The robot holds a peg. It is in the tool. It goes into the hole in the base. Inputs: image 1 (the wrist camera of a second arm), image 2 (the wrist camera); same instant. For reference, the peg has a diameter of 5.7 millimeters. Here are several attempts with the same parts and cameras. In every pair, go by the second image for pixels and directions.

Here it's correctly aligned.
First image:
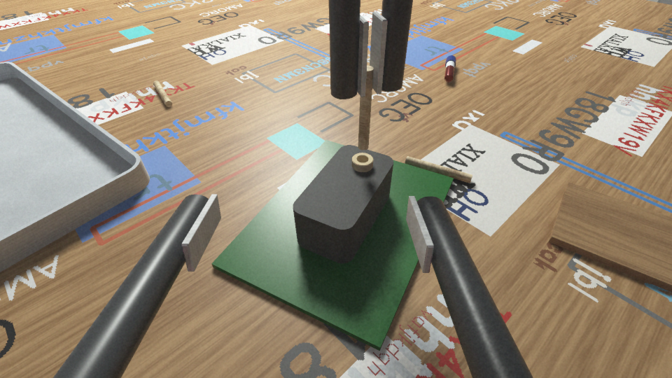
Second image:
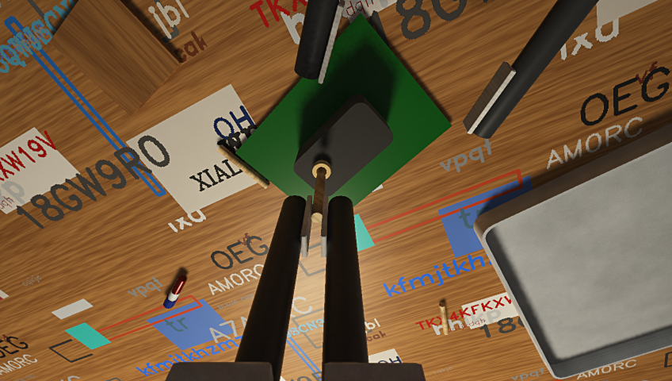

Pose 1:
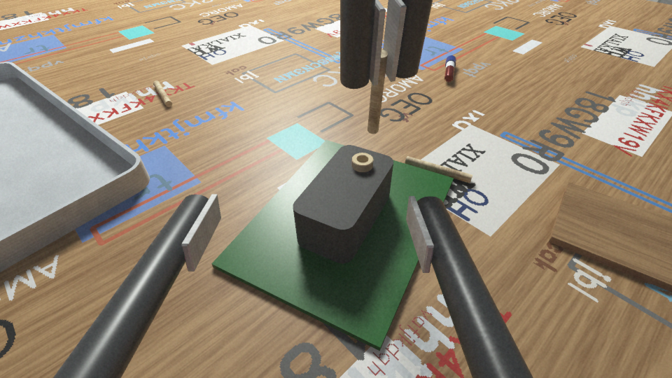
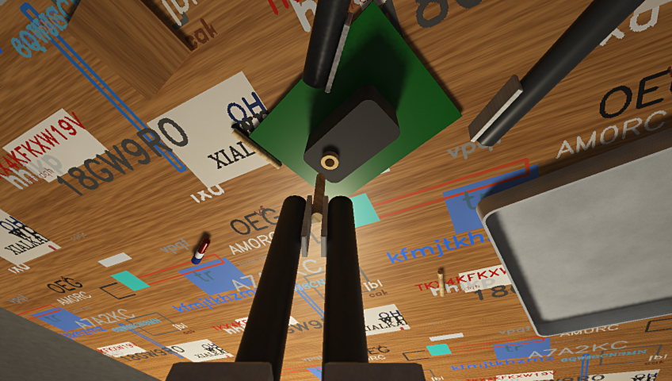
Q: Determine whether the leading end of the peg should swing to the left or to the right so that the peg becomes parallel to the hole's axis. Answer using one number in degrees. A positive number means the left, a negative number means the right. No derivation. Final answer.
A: -2
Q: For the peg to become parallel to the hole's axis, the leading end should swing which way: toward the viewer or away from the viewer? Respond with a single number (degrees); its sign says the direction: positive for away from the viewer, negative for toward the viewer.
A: -11
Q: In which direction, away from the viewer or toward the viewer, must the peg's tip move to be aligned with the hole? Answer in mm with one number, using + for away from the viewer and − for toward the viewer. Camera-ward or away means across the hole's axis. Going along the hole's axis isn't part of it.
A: 2.0
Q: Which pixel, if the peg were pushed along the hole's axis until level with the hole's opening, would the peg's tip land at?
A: (323, 159)

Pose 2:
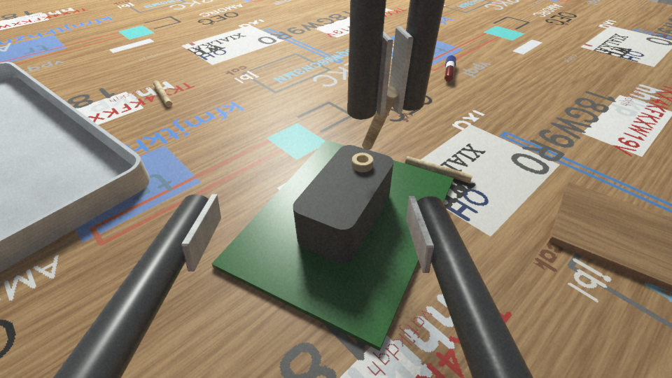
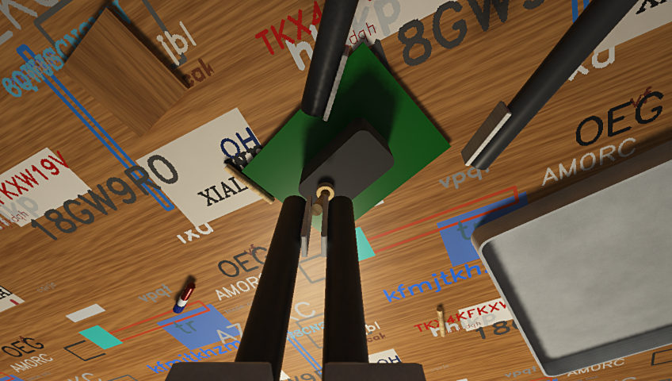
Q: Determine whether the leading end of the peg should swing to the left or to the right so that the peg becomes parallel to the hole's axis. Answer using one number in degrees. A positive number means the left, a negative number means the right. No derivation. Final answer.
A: 4
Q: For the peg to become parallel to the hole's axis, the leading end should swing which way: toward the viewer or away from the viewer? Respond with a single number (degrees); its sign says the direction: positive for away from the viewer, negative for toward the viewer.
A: -25
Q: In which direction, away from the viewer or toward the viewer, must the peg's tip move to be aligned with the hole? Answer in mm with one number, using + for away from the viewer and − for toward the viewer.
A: 3.3
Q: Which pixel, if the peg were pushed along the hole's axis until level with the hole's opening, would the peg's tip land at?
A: (324, 189)
